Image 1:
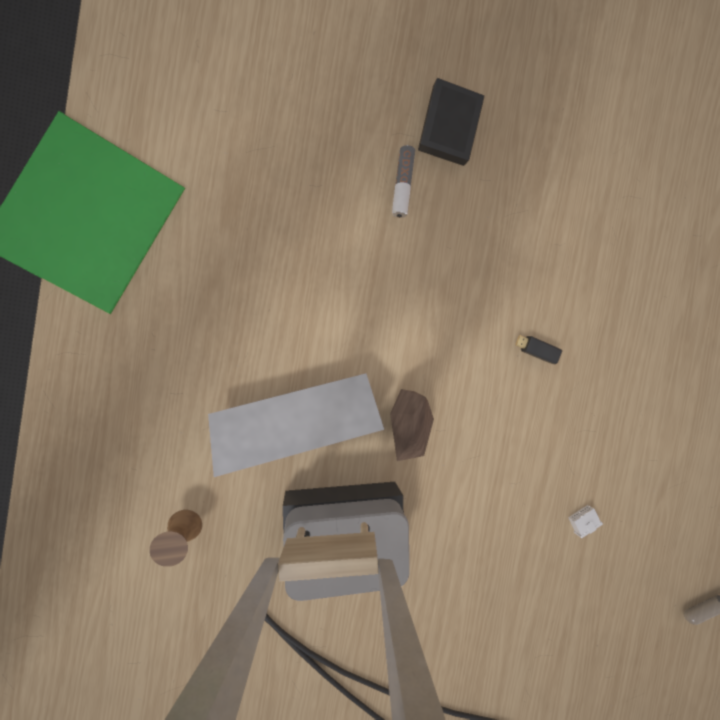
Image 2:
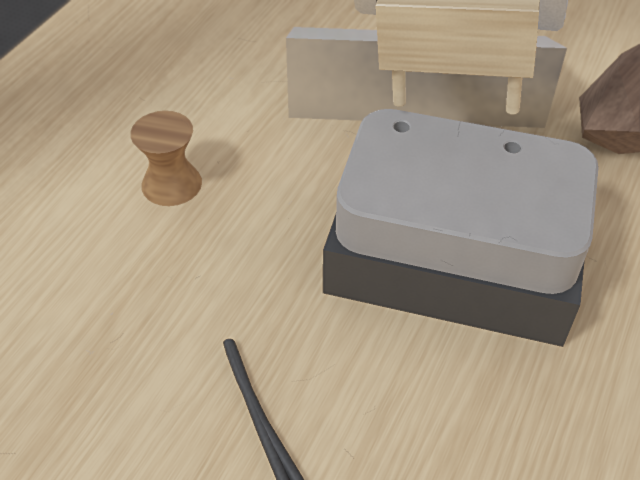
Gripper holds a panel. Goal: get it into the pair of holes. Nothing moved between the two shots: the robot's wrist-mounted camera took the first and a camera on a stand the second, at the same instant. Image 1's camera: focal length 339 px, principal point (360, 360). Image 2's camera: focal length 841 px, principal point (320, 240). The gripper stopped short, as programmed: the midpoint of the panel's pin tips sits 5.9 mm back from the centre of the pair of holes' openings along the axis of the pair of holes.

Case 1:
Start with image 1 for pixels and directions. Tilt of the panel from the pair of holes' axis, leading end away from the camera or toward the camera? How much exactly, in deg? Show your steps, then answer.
Leading end at (332, 527)
30 mm back along its center line: (329, 558)
If it were straight, that would be at (336, 561)
The difference has a component of 3.4 px toward the camera
At about 1.99 px/mm, that's 3.4 / 1.99 = 1.7 mm
Its rear end leans asin(1.7 / 30) = 3° that way, so its leading end points away from the camera
Final answer: away, 3 deg
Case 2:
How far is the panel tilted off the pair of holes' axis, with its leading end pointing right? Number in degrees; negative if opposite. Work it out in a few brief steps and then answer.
Leading end at (332, 527)
30 mm back along its center line: (329, 558)
If it were straight, that would be at (336, 561)
The difference has a component of 7.1 px left
At about 2.1 px/mm, that's 7.1 / 2.1 = 3.4 mm
Its rear end leans asin(3.4 / 30) = 7° that way, so its leading end points right
Final answer: 7
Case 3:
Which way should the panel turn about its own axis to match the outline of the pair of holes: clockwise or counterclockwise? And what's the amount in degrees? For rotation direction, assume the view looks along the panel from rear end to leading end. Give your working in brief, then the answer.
Across its leading end, its midline runs from (298, 530) to (367, 524)
Matched to the pair of holes, that would run from (298, 528) to (367, 526)
So it's rolled about 2° counterclockwise
Final answer: clockwise, 2 deg
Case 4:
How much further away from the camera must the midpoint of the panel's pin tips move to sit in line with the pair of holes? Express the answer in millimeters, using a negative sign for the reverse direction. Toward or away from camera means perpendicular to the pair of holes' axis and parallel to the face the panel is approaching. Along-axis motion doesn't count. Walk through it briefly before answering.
Image 1: leading end at (332, 527), pair of holes at (336, 532)
Image 2: leading end at (455, 107), pair of holes at (456, 136)
Let g be the gap along the axis, d the offset away from image 1's camera, and s the offset to the right in image 1
s ≈ -1.6 mm
In image 1 it looks -2.6 mm out along the axis: 0.5 g + 0.86 d + 0.01 s = -2.6
In image 2 it looks 8.7 mm out along the axis: 0.74 g - 0.67 d + 0.03 s = 8.7
Solving: g = 6.0 mm, d = -6.5 mm
Final answer: 6.5
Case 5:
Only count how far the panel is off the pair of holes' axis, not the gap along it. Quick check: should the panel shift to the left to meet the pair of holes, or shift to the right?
It should shift to the right.
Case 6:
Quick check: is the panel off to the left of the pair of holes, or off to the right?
It's off to the left.
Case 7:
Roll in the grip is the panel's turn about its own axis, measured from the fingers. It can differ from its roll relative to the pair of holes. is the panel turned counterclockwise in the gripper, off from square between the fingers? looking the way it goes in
yes
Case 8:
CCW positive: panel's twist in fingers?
+5°
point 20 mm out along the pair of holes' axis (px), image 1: (339, 552)
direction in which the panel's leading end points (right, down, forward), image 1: [-0.02, -0.01, 1.00]
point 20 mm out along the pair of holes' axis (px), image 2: (465, 86)
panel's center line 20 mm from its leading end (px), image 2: (456, 53)
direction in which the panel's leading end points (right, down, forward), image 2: [0.10, 0.70, 0.71]
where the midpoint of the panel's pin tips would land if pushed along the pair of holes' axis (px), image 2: (452, 122)
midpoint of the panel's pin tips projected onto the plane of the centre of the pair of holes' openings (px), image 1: (332, 522)
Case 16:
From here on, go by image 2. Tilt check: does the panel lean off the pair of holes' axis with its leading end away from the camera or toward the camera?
toward
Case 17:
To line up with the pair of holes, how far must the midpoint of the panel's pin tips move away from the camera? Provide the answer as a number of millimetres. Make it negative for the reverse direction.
-6.4
